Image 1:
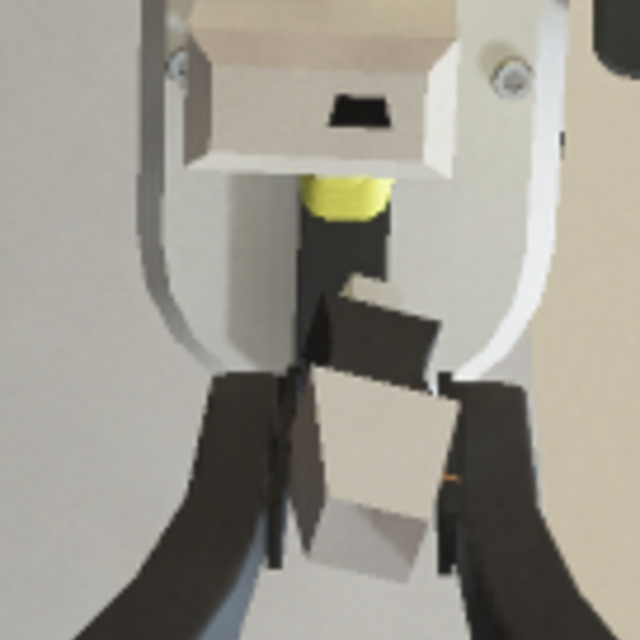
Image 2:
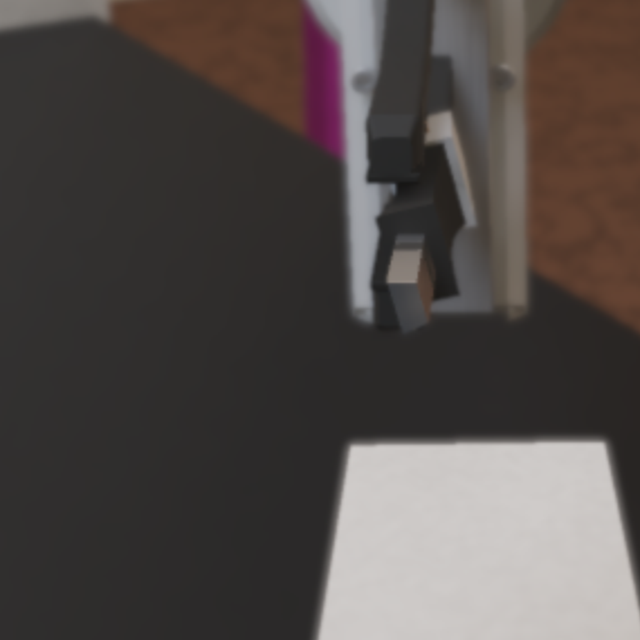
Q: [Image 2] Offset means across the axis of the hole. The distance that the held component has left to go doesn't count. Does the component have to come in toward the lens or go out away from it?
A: out

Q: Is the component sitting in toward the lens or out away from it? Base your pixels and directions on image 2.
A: in

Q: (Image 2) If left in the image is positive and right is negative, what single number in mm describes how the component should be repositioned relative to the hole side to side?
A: -5.4 mm

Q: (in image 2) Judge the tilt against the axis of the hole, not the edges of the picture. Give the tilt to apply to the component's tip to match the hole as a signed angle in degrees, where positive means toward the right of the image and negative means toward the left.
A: +2°
